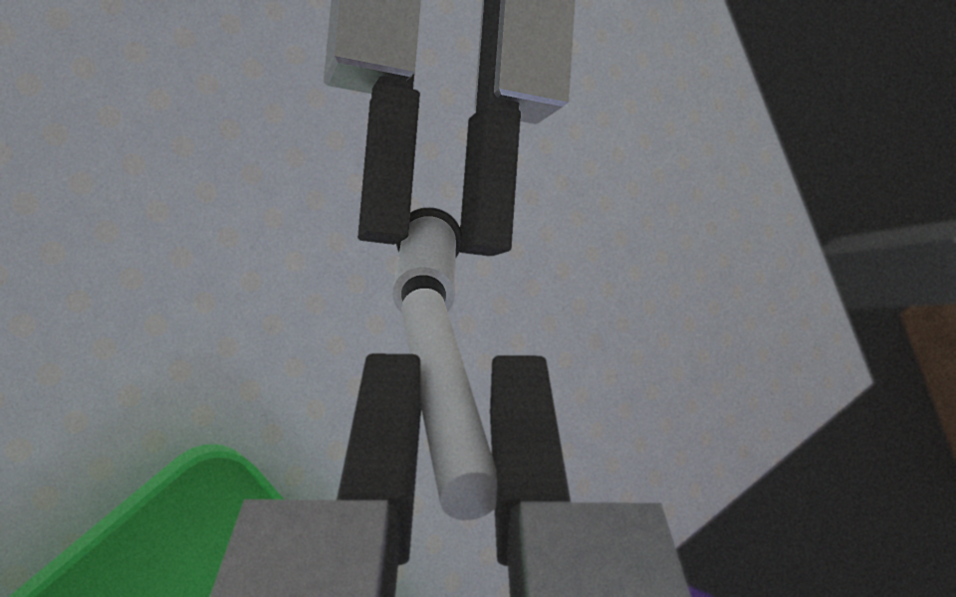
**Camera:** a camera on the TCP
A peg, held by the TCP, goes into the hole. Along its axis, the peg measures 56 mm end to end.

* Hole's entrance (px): (423, 294)
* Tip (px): (423, 307)
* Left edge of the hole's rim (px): (401, 292)
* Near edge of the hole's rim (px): (425, 275)
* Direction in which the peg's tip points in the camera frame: [-0.18, -0.47, 0.87]
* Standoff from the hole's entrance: 2.7 mm
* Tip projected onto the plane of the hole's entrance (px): (423, 301)
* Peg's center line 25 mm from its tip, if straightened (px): (416, 376)

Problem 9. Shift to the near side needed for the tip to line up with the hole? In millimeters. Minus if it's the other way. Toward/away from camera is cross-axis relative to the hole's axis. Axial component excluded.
1.5

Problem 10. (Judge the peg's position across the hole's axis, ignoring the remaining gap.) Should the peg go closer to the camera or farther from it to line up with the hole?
Closer

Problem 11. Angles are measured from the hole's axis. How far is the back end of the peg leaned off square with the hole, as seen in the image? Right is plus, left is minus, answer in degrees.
10°
